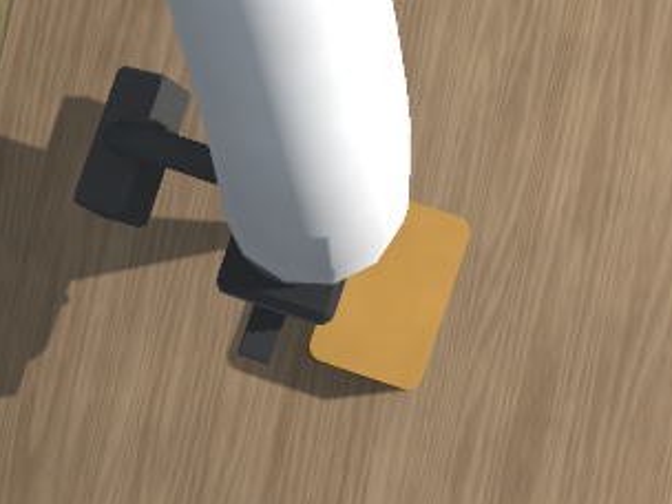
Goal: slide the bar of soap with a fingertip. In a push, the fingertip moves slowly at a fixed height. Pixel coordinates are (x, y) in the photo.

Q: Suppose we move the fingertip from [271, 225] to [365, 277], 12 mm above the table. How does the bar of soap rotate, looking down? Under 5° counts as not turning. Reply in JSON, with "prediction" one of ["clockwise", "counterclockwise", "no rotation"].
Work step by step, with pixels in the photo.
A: In the photo, it goes mostly right.
The center of mass is at [387, 290].
The push's line passes through the center of mass.
Pushing right, through the center of mass, slides it with almost no turn.
Answer: {"prediction": "no rotation"}
